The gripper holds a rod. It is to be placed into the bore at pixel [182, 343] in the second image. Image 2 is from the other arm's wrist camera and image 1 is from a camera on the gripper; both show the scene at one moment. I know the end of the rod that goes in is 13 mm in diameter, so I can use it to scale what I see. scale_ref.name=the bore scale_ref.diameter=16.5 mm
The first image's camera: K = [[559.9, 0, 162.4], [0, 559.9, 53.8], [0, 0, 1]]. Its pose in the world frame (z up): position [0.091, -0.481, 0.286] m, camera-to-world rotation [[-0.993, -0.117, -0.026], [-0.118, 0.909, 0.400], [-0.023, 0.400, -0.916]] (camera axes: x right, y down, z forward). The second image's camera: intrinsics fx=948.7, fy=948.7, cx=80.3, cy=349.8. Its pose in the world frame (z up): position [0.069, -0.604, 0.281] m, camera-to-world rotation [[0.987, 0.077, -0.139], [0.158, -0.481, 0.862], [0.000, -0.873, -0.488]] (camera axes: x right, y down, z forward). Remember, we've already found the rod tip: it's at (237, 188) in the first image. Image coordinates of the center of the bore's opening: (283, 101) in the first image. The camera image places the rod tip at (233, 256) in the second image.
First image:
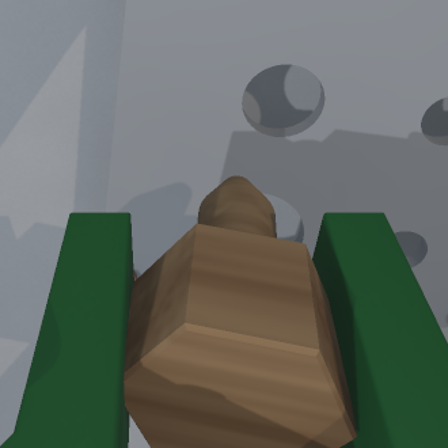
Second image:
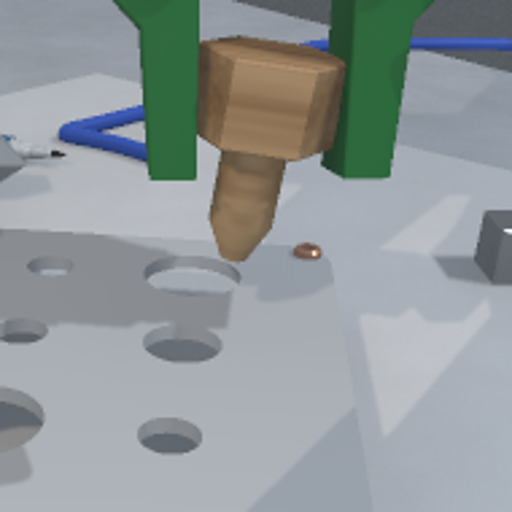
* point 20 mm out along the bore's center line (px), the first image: (304, 158)
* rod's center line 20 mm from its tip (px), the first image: (235, 271)
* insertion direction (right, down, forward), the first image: [0.02, -0.40, 0.92]
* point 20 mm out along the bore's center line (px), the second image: (187, 254)
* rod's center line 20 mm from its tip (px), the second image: (252, 163)
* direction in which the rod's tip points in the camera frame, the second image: [-0.11, 0.87, 0.48]
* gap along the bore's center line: 15.4 mm
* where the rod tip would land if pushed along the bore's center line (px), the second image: (227, 322)
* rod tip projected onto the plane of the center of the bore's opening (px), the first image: (229, 142)

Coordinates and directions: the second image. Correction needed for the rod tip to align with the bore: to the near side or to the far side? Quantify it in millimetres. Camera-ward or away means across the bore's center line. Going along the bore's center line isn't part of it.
10.7 mm to the near side

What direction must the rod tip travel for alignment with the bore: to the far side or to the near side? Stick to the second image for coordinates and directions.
near side

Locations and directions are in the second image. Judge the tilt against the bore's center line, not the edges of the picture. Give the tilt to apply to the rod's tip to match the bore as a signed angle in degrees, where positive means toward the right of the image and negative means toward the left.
+6°

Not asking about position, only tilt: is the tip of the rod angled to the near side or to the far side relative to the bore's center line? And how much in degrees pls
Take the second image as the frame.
1° to the near side

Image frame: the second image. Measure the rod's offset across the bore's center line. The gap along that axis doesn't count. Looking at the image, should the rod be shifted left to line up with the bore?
Yes

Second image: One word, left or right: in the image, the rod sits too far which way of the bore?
right

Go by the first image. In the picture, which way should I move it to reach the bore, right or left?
right

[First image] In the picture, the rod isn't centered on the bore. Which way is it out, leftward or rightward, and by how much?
Leftward, 12.5 mm
